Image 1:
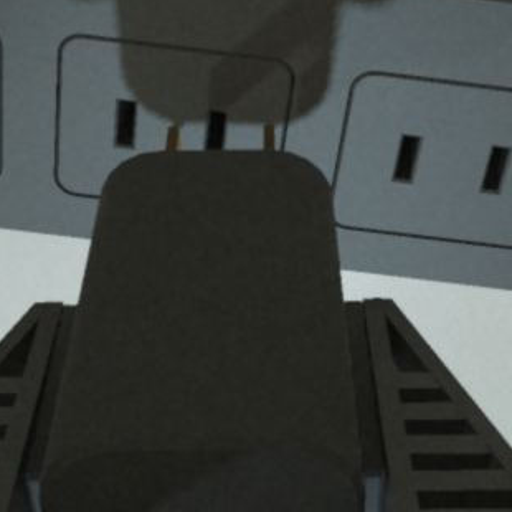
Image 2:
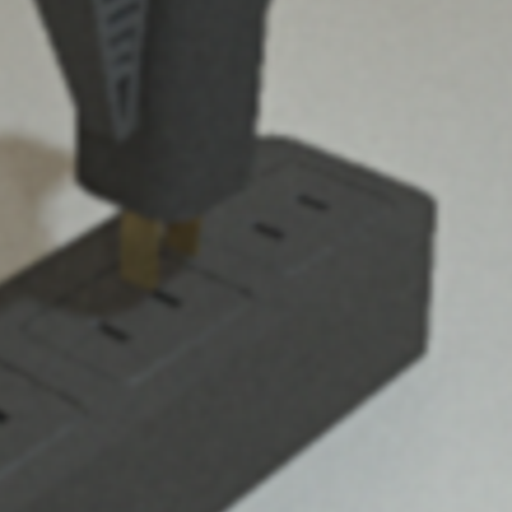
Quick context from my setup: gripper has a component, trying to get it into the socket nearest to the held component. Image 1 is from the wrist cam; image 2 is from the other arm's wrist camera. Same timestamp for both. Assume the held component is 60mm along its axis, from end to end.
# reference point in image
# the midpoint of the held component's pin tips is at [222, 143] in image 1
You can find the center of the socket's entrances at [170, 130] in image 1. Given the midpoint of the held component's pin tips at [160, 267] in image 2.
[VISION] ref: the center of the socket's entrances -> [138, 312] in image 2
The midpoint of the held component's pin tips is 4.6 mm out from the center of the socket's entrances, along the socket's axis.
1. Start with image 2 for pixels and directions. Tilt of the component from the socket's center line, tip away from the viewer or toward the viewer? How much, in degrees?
Away, 1°
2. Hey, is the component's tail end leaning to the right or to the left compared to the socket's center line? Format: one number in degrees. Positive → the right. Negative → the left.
5
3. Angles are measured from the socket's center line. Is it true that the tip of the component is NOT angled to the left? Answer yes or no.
no
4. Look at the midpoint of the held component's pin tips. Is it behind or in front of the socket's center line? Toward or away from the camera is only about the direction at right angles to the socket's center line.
Behind
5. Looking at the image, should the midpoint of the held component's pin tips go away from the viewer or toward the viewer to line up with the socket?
Toward
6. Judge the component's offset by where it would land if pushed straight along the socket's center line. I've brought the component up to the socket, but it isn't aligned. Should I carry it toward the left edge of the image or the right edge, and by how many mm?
The left edge, 4.1 mm
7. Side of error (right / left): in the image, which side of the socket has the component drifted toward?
Right
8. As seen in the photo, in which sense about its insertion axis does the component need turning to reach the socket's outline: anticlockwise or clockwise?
clockwise
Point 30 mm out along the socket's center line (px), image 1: [141, 257]
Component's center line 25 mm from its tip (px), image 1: [216, 266]
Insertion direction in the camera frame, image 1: [0.04, -0.47, 0.88]
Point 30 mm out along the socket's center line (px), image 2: [128, 155]
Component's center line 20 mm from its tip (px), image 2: [165, 164]
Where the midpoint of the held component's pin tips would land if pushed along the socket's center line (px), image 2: [161, 289]
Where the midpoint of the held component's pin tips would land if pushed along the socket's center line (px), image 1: [224, 127]
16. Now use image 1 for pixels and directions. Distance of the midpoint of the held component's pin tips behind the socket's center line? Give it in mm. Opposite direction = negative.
-2.0
